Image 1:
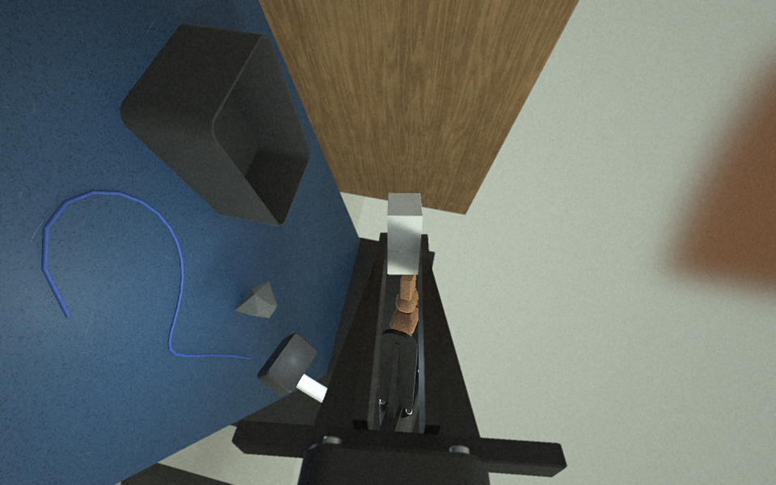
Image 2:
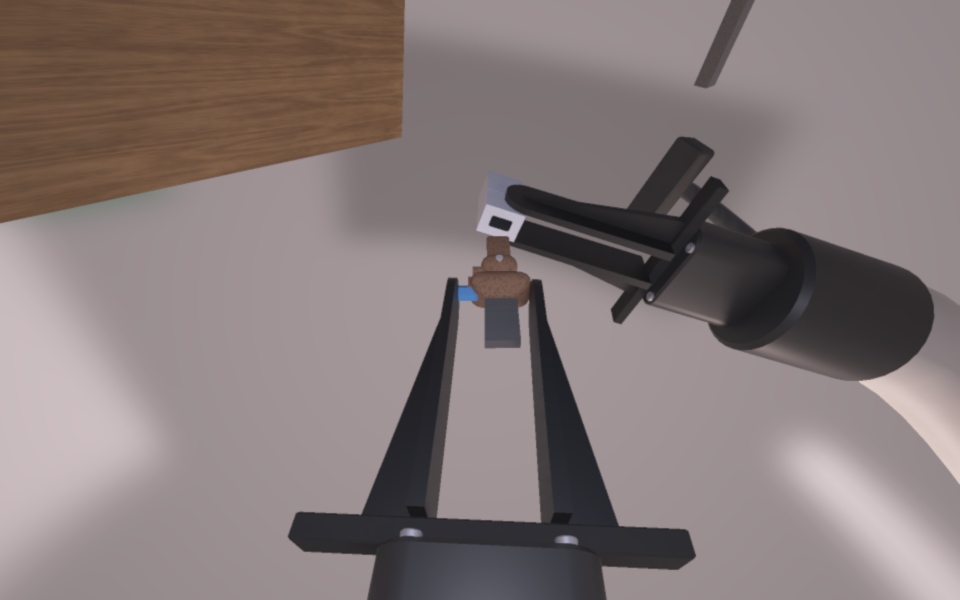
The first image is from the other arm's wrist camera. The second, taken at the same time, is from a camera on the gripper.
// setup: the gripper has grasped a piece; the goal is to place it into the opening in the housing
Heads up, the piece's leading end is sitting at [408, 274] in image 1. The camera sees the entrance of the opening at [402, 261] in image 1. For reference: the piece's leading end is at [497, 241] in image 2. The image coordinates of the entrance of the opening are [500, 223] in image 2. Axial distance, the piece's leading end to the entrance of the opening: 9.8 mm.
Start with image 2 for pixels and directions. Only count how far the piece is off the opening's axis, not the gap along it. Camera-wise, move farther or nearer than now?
Nearer
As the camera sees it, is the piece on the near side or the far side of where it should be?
the far side
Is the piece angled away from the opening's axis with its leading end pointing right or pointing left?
Left
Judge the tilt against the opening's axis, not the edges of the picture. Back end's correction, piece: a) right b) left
b
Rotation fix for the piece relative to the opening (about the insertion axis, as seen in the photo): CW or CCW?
CW
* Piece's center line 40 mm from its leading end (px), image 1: [406, 321]
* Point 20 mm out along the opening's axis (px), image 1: [401, 287]
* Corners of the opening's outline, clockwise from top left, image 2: [492, 214], [513, 221], [508, 232], [487, 225]
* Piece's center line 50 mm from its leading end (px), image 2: [501, 319]
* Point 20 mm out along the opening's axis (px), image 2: [500, 248]
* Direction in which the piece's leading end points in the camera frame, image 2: [0.00, -0.71, 0.71]
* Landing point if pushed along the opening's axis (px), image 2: [498, 229]
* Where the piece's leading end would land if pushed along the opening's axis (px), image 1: [409, 261]
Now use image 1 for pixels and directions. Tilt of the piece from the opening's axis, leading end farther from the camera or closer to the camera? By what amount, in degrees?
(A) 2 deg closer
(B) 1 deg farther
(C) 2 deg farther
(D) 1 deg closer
C
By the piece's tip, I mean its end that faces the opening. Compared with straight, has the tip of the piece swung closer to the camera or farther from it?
farther
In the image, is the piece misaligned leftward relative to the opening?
No
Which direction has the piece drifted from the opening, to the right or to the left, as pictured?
It has drifted to the right.
